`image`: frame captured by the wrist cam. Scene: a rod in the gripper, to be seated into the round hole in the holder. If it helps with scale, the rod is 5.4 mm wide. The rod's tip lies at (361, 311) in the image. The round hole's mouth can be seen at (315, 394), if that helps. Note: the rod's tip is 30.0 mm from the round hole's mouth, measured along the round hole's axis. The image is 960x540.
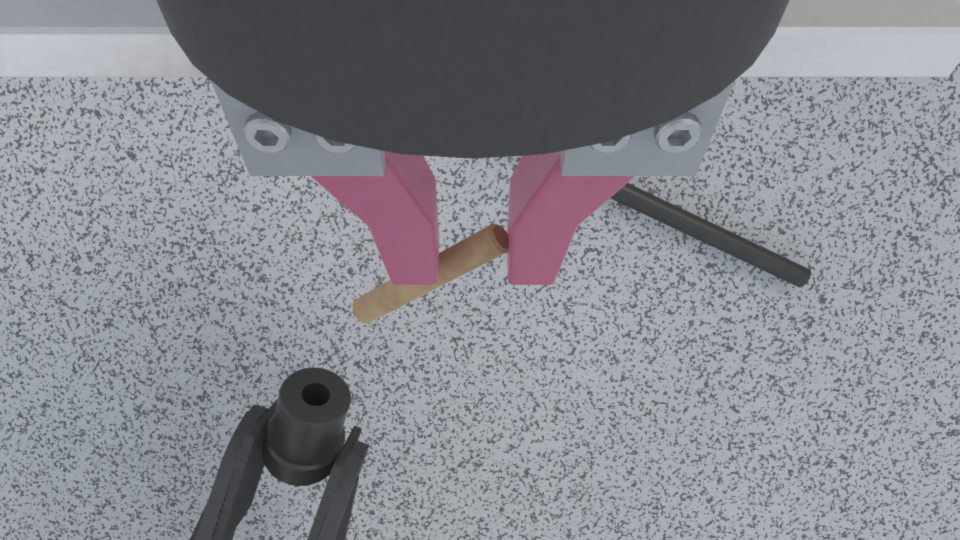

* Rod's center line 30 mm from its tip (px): (475, 250)
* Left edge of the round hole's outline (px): (302, 391)
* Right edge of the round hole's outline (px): (329, 397)
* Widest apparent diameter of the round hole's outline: 29 px
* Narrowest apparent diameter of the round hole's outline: 23 px
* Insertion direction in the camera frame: [-0.30, 0.73, 0.62]
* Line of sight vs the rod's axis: 46 degrees
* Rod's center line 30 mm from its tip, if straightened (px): (396, 190)
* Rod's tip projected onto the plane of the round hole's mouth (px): (335, 401)
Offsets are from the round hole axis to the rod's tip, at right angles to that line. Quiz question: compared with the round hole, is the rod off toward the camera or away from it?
Toward it
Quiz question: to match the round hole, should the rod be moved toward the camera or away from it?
Away from it
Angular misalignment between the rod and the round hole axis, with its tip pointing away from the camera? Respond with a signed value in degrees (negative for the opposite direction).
+10
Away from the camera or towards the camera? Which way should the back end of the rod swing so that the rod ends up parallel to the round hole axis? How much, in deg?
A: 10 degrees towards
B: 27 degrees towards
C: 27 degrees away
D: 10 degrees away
D
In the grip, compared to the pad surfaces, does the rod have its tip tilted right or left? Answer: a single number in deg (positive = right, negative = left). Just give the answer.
-48
